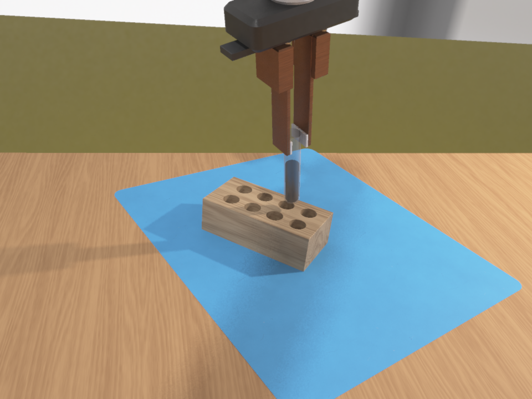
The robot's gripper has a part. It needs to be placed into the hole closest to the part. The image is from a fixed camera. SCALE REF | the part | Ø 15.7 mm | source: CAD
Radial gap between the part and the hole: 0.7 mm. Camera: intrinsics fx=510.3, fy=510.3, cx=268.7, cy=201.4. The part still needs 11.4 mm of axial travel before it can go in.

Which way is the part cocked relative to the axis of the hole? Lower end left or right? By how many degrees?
Right, 5 degrees
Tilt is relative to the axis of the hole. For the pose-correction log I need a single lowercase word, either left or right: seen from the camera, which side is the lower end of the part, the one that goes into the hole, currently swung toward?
right
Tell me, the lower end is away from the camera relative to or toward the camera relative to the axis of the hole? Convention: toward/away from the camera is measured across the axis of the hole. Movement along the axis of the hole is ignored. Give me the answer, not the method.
Toward
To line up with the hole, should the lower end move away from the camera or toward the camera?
Away
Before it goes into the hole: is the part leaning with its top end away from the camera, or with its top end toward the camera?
toward
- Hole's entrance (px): (286, 204)
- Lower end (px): (291, 198)
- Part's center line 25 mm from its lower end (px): (292, 180)
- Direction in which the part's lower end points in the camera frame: [0.02, 0.72, 0.69]
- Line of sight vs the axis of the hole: 59 degrees
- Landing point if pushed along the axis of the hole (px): (290, 208)
